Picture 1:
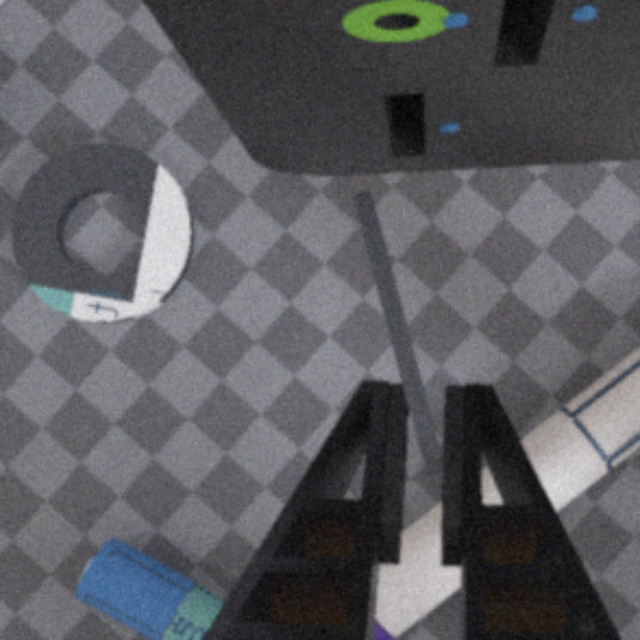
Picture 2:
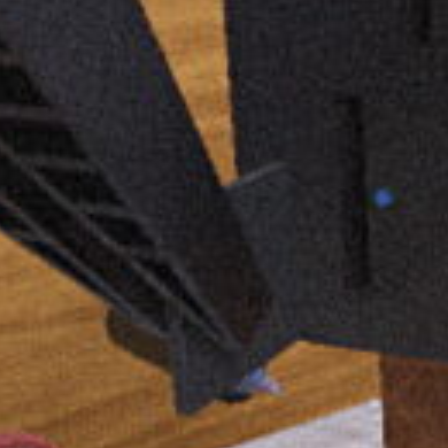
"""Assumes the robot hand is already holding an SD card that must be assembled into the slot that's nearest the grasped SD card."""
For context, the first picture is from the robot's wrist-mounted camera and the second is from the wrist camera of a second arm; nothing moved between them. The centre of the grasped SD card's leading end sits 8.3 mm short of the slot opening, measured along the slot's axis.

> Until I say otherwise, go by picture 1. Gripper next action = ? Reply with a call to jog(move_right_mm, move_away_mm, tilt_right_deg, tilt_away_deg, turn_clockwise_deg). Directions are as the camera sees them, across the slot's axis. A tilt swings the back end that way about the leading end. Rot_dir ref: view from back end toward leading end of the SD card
jog(5.1, -6.6, -12, 0, 0)
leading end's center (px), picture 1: (368, 213)
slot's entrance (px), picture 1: (406, 128)
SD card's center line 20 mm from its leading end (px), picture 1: (410, 372)
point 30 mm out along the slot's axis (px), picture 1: (420, 387)
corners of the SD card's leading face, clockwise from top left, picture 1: (352, 195), (370, 190), (381, 228), (366, 232)
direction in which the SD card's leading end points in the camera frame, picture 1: [-0.26, -0.97, 0.01]
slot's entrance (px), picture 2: (352, 194)
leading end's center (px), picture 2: (287, 253)
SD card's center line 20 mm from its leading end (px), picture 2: (219, 291)
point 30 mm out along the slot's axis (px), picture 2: (212, 243)
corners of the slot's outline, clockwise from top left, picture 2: (334, 94), (361, 96), (371, 292), (345, 288)
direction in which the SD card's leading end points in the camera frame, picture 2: [0.38, -0.35, 0.86]
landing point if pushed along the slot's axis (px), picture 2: (323, 239)
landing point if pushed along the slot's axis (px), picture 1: (364, 145)
